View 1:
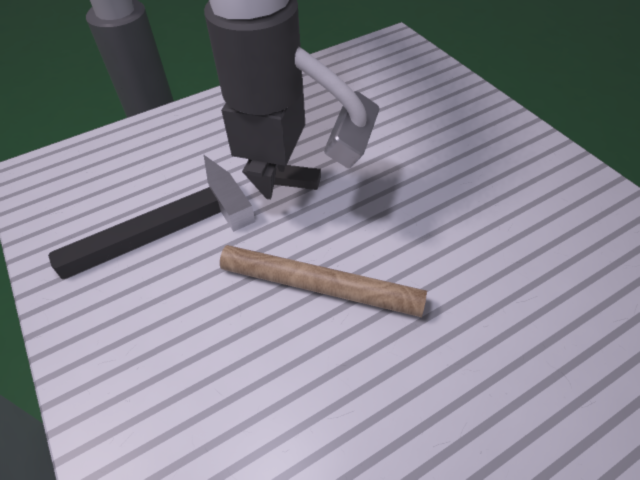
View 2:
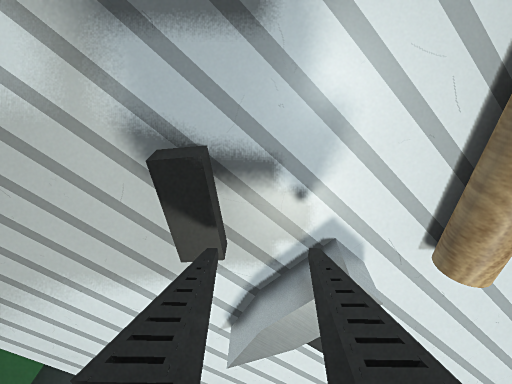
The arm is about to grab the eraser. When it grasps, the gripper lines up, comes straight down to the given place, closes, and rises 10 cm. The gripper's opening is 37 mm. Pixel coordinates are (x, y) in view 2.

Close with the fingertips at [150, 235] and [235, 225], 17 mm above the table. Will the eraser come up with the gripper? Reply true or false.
false
